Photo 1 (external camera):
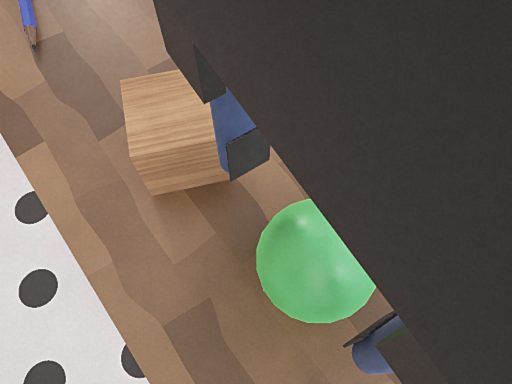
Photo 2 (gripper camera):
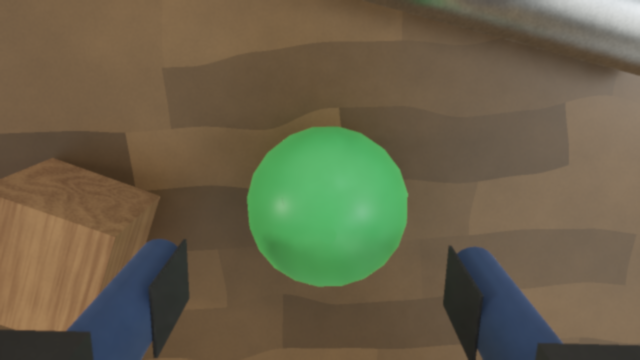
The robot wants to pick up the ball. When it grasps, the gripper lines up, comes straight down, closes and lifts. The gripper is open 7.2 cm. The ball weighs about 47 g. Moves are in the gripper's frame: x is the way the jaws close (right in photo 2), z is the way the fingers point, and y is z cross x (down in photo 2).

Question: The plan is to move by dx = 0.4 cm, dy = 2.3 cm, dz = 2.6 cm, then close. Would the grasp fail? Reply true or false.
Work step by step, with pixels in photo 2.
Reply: Open fingertips: (223, 296) and (432, 301)
Their height above the table: 3.1 cm
Way in: clear.
The fingers overlap it by 0.8 cm from their tips.
They only catch its edge, so the first finger pushes it aside.
Answer: true

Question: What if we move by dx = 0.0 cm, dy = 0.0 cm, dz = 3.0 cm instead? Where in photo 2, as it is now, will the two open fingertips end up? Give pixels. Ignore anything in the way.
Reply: (211, 230) and (424, 235)
